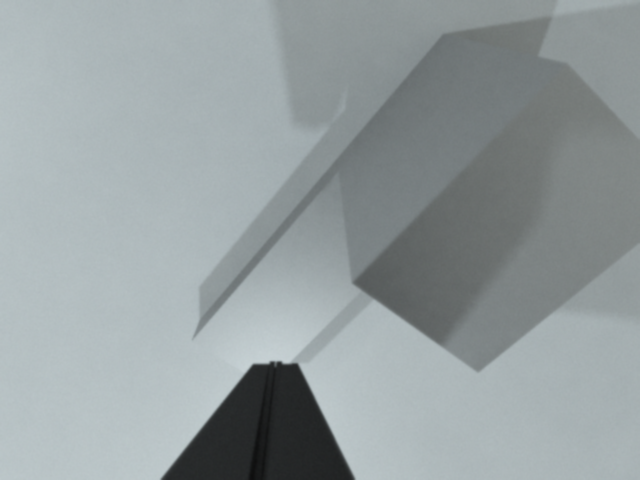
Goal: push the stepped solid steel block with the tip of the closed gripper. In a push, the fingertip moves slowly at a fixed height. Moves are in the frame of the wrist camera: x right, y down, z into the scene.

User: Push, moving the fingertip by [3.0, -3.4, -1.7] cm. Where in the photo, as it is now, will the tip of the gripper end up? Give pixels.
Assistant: [428, 242]

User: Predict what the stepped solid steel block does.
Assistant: It slides along with almost no turn.
